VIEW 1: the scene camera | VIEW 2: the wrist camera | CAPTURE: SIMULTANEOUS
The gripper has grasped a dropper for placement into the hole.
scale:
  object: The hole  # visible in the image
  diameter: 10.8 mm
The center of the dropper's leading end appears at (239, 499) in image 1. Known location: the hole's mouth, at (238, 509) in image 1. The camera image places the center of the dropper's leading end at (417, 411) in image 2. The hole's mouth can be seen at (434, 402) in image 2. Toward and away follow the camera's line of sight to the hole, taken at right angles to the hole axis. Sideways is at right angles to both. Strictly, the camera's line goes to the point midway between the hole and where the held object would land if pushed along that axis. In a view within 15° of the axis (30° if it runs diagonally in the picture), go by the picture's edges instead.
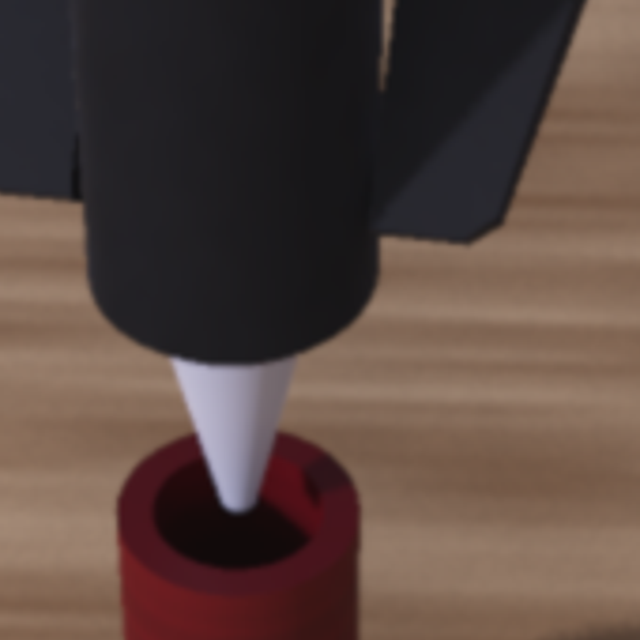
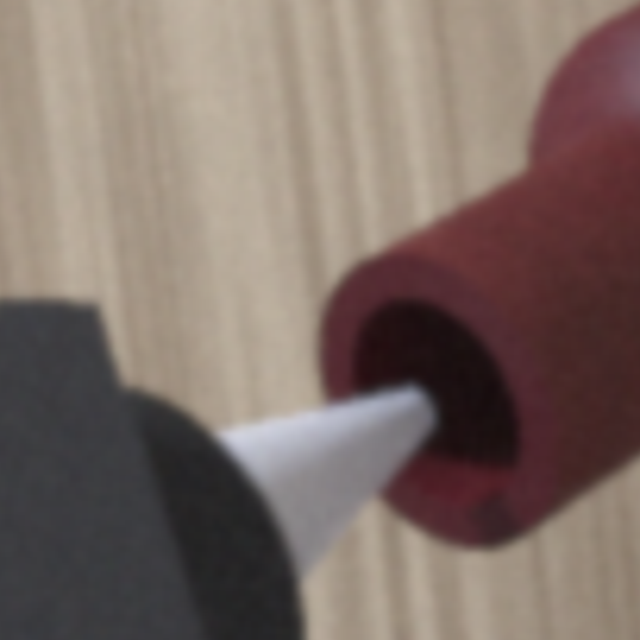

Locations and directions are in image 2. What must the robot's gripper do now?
It's lined up and straight, so slide it straight in.
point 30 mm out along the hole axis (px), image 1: (227, 121)
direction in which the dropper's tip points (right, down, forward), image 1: [0.02, 0.64, 0.77]
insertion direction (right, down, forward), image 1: [0.03, 0.63, 0.77]
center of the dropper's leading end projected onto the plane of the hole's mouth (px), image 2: (430, 402)
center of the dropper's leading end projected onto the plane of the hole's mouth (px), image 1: (239, 512)
